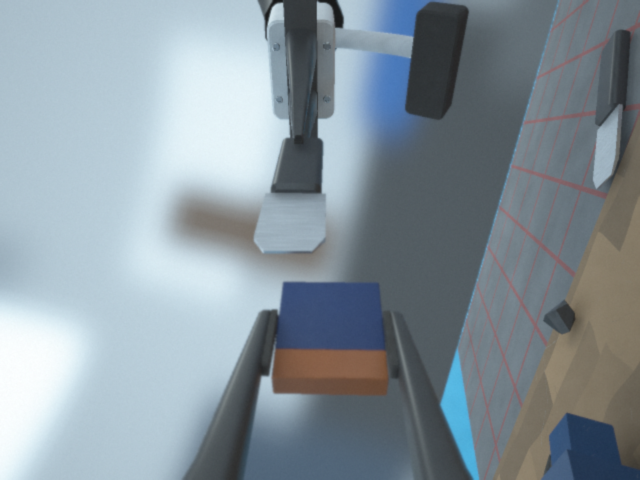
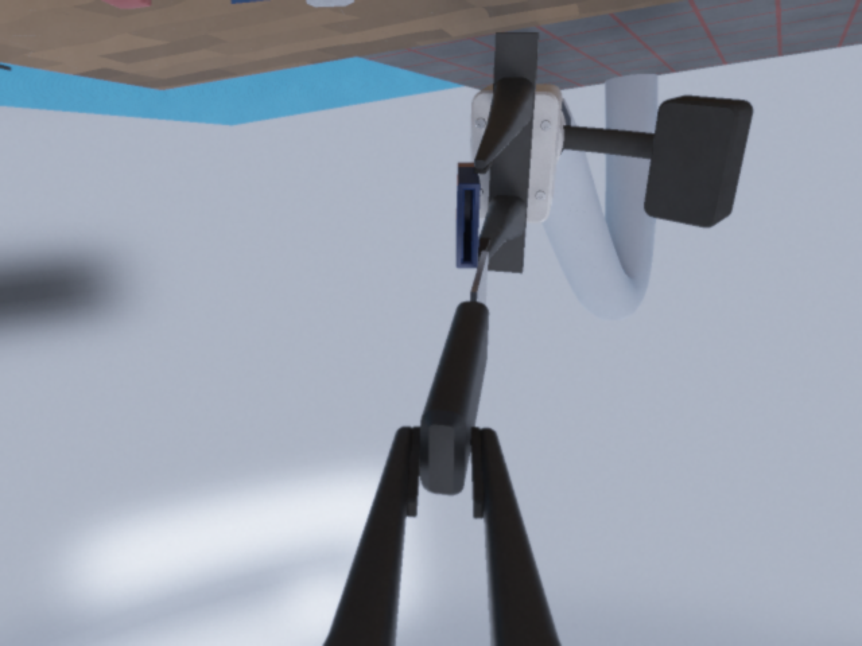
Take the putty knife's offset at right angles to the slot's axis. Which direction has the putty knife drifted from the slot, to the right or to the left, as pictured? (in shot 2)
It has drifted to the right.
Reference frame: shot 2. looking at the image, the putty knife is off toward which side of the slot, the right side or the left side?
the right side
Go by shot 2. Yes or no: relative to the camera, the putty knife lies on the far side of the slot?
Yes
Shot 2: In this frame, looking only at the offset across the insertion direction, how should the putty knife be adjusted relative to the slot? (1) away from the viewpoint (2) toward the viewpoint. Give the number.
2
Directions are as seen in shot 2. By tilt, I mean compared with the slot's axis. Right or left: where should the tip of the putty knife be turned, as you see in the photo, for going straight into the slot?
left
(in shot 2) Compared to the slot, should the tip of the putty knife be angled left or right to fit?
Left.
